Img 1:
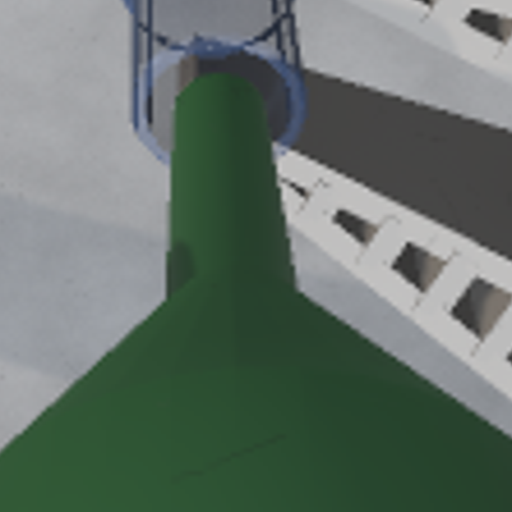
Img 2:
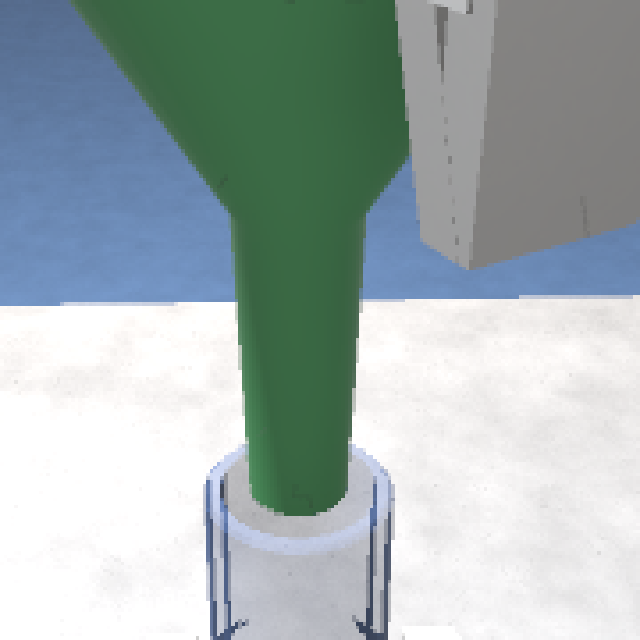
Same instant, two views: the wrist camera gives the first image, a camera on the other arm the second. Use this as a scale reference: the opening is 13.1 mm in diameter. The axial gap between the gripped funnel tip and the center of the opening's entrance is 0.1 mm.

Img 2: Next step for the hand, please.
It's lined up and straight, so slide it straight in.

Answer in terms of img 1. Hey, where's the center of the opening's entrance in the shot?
(219, 110)

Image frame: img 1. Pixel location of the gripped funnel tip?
(219, 111)

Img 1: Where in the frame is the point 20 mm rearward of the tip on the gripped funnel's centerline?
(230, 269)

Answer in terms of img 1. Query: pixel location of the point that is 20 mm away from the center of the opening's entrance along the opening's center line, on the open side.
(230, 267)

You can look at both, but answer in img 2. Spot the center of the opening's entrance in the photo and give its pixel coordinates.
(298, 486)

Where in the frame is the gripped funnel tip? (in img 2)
(298, 484)

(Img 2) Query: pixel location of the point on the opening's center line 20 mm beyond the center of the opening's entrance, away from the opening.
(298, 272)

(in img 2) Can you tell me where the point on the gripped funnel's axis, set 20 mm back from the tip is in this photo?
(298, 270)

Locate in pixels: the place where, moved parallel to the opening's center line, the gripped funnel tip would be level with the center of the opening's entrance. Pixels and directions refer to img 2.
(298, 486)

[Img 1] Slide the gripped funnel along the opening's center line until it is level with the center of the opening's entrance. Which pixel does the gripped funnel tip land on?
(219, 110)

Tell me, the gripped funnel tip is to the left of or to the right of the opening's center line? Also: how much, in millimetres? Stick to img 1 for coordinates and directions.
0 mm
